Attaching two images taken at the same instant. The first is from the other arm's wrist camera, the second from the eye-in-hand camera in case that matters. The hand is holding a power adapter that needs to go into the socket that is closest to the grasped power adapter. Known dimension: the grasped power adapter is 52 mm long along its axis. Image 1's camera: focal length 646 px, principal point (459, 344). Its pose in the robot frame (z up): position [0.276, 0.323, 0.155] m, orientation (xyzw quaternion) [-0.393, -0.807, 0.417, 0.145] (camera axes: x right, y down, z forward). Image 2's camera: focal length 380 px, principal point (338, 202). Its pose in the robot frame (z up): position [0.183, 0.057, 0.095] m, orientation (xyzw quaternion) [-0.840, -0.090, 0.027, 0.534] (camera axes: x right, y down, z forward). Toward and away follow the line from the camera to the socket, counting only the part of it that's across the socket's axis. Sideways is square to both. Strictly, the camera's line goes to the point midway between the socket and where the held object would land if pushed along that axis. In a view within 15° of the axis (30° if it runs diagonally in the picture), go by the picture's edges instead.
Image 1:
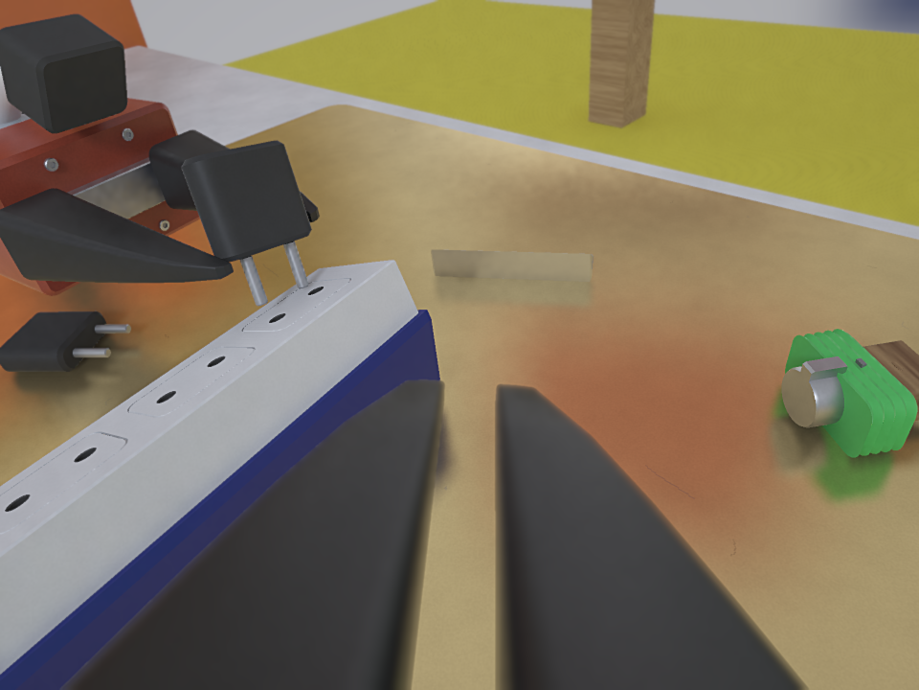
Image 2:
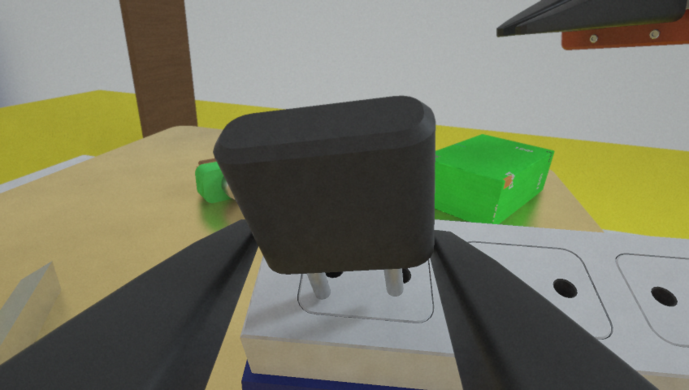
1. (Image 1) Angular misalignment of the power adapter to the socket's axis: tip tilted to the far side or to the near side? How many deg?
6° to the near side
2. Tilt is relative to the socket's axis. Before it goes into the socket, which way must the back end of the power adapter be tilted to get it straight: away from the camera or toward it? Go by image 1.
The back end must be tilted 6° toward the camera.
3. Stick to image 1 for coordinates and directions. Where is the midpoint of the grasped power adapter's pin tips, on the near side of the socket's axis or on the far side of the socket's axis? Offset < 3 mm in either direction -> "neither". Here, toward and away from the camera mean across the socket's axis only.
Far side
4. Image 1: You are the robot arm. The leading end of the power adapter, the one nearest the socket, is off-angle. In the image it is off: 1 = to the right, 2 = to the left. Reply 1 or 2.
2
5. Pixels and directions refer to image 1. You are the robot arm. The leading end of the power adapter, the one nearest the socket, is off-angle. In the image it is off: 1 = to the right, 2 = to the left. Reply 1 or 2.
2
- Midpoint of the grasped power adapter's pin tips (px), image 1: (283, 295)
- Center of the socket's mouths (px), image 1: (297, 304)
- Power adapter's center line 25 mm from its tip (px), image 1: (260, 228)
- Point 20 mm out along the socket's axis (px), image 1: (269, 253)
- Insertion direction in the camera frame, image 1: [0.36, 0.84, 0.41]
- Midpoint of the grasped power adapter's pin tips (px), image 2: (358, 291)
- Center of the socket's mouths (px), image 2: (366, 271)
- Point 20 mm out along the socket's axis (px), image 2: (372, 224)
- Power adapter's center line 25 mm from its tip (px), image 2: (343, 229)
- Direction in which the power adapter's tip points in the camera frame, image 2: [0.17, 0.71, 0.69]
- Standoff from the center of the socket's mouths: 2.8 mm
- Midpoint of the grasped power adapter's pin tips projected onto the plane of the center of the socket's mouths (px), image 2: (358, 297)
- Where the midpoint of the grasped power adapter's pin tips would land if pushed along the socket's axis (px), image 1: (287, 302)
